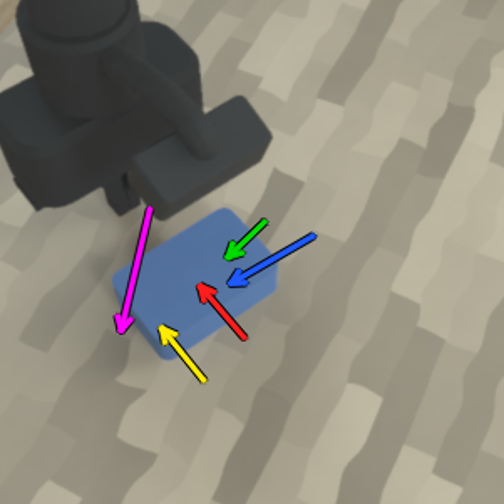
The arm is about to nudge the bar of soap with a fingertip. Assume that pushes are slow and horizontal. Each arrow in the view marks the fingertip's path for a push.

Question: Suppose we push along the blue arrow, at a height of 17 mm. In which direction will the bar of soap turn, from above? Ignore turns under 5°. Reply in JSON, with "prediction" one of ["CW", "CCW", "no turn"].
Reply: {"prediction": "CW"}
